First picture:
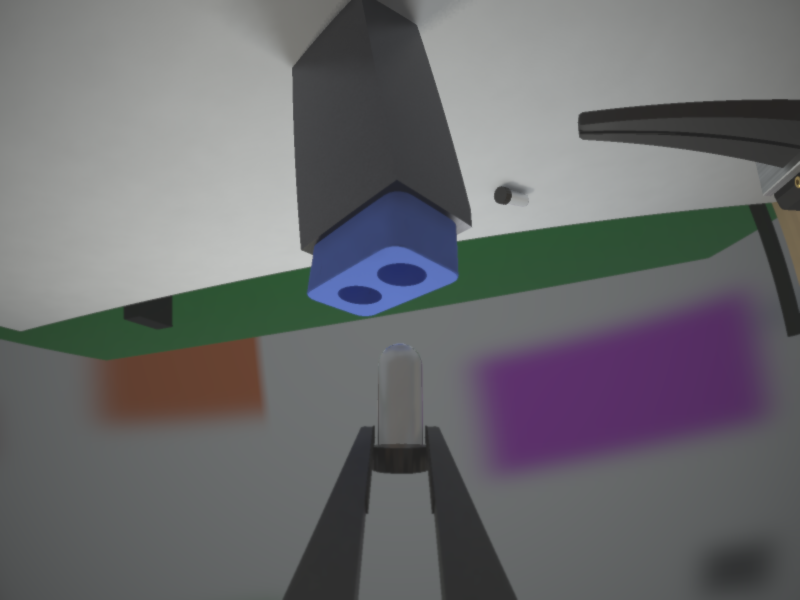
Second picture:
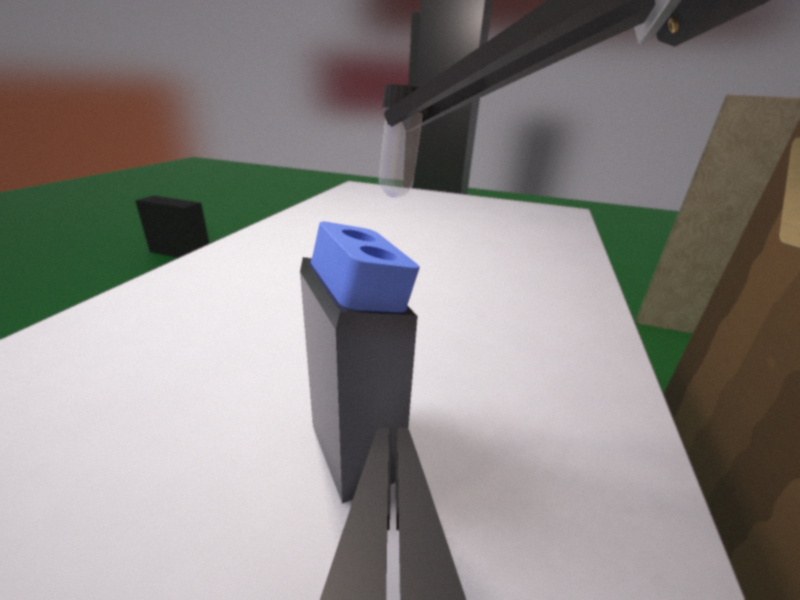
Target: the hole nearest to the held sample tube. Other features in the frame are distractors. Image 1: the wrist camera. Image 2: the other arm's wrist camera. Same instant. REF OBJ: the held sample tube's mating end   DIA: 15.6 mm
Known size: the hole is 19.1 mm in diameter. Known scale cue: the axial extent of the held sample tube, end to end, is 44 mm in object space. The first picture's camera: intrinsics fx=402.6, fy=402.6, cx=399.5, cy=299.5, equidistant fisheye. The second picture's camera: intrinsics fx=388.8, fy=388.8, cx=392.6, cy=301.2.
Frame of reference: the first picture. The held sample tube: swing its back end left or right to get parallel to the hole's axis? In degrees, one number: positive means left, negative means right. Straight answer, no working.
2

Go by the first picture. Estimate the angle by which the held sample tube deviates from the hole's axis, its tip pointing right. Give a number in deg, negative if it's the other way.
-2

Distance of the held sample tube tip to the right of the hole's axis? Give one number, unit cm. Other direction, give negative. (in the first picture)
0.03

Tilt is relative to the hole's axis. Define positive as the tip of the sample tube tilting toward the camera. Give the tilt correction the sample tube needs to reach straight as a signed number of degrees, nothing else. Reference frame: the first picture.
-8

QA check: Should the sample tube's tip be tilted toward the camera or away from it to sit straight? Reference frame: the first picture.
The tip should be tilted 8° away from the camera.

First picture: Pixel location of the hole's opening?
(401, 275)

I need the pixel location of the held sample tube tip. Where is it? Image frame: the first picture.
(400, 344)

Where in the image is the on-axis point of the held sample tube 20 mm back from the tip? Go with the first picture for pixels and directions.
(400, 400)

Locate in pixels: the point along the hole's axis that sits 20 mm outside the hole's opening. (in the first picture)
(400, 324)

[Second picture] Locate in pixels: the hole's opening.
(378, 252)

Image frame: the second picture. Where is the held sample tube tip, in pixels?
(393, 197)

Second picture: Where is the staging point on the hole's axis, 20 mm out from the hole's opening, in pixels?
(389, 212)

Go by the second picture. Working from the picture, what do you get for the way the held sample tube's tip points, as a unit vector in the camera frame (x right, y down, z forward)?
[-0.13, 0.92, 0.36]

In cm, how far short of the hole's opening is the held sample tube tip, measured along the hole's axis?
2.73 cm

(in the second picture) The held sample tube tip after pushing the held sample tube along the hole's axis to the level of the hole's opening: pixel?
(378, 252)

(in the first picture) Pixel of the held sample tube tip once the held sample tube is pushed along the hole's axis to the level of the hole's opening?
(402, 275)
